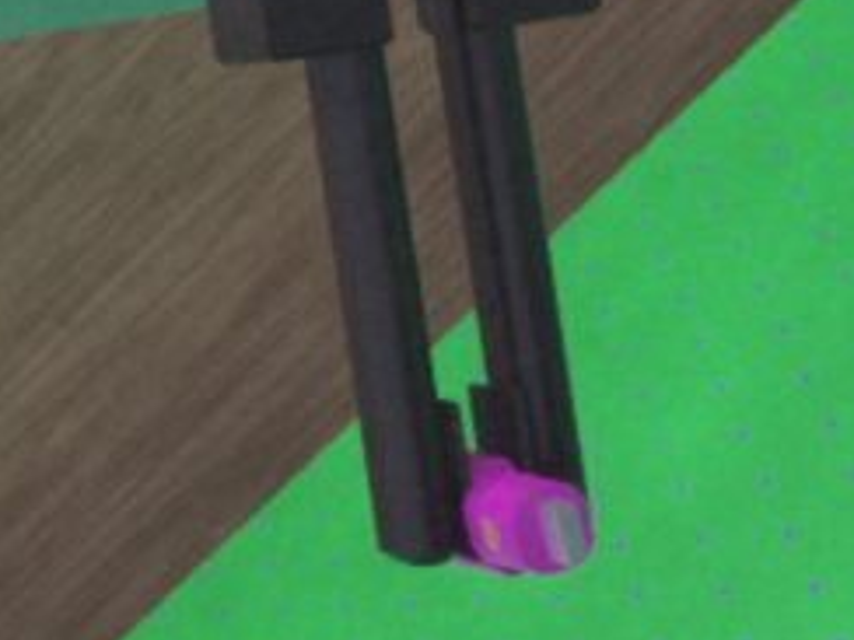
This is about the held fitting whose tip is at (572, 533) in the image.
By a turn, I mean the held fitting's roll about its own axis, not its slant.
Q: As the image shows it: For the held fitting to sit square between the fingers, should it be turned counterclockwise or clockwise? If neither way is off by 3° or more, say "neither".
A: clockwise
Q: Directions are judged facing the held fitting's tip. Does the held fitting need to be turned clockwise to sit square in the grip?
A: yes
